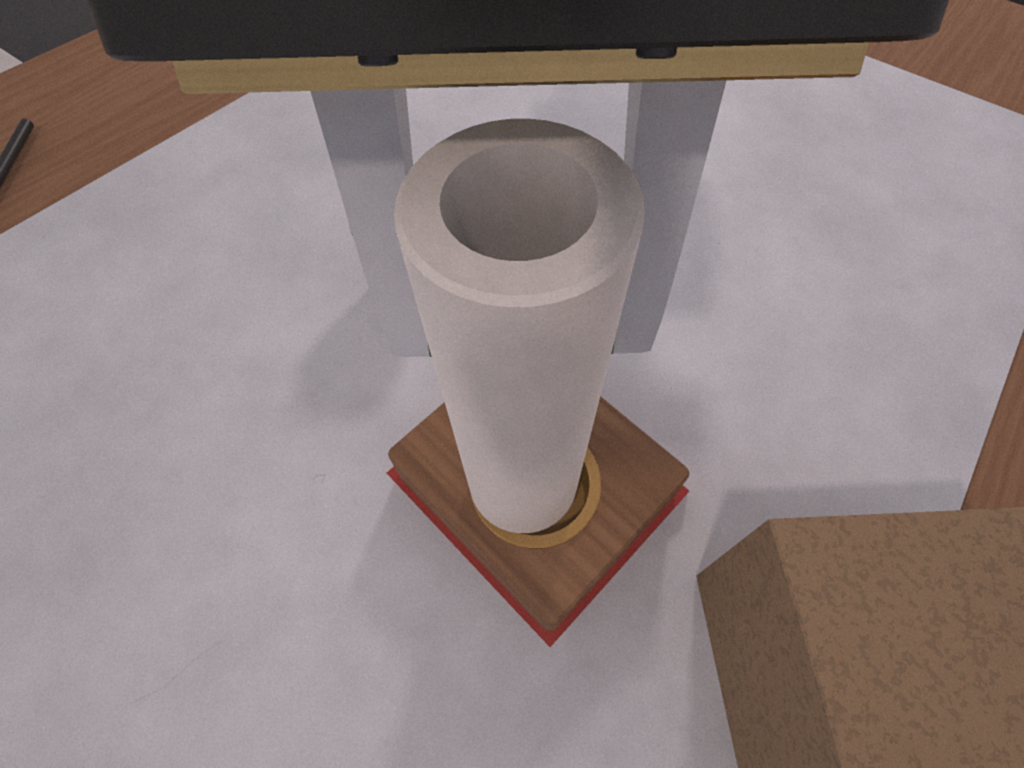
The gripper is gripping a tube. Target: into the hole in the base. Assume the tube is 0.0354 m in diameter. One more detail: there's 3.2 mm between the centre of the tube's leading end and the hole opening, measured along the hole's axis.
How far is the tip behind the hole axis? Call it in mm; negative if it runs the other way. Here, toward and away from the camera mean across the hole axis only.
-0.5
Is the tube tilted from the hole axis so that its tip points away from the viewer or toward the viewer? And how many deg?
0°
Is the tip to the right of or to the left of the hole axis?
Left
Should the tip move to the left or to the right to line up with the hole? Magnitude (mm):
4.1 mm right
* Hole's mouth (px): (535, 481)
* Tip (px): (523, 479)
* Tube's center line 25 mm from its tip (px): (522, 452)
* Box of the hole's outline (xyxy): [482, 432, 589, 534]
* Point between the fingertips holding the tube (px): (521, 350)
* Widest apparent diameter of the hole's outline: 108 px
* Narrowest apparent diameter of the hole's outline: 103 px
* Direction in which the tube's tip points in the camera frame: [0.02, 0.46, 0.89]
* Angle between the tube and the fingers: 28°
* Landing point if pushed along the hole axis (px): (523, 482)
